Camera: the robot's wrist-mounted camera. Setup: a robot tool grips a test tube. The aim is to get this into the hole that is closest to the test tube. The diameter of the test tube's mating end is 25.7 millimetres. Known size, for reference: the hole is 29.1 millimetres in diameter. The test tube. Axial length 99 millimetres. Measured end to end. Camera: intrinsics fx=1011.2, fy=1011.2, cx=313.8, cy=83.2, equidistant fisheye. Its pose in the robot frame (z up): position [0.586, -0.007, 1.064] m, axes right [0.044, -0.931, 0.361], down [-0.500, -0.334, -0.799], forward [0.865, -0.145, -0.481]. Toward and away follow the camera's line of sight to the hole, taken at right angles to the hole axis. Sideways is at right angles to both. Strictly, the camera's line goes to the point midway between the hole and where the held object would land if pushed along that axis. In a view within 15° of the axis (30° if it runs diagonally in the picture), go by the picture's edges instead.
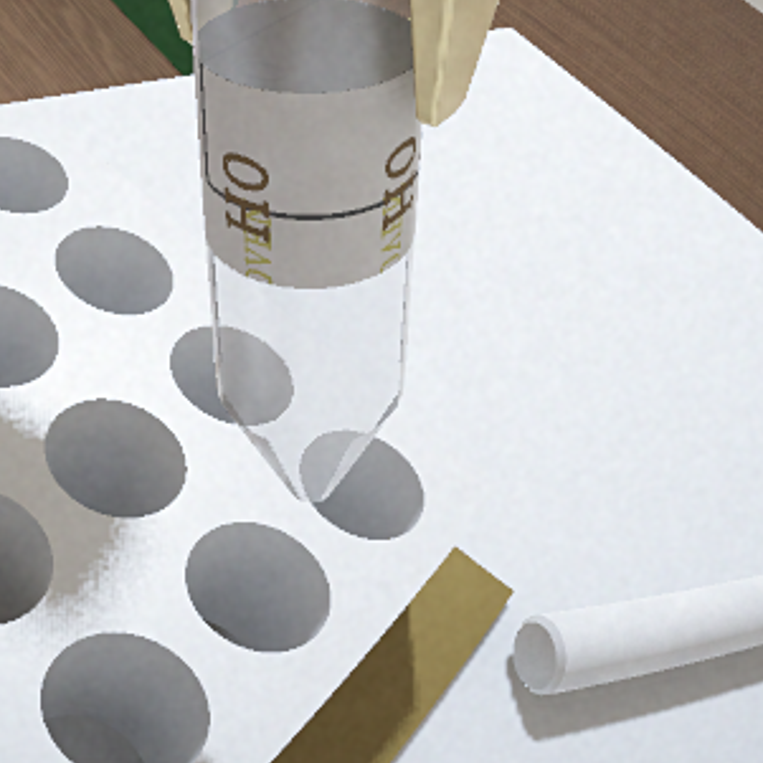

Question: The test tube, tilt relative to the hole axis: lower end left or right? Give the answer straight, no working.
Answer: Right
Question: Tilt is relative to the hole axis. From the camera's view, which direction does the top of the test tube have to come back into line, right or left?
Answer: Right
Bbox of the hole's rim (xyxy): [185, 521, 331, 652]
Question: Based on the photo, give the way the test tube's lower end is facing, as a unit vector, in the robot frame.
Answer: [-0.06, -0.36, -0.93]
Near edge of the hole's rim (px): [222, 637]
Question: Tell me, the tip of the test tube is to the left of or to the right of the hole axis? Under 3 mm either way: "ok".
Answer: ok
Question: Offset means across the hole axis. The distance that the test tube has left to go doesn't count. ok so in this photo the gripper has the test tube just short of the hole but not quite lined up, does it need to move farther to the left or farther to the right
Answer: farther to the right
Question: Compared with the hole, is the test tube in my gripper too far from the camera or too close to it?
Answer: It's too close to the camera.
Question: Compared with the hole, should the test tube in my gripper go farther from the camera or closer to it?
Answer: It should go farther from the camera.
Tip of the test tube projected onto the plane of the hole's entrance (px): [223, 613]
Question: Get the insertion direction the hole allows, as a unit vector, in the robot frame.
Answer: [0.00, 0.00, -1.00]
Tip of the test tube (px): [310, 486]
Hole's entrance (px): [259, 585]
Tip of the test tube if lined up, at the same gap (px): [350, 455]
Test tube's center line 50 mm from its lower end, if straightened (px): [459, 256]
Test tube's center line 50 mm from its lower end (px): [310, 216]
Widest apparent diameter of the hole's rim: 153 px
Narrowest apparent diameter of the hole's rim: 122 px
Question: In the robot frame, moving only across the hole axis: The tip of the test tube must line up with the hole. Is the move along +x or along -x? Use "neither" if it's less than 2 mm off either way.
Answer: +x
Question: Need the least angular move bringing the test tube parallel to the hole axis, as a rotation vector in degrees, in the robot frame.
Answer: [21, -3, 0]
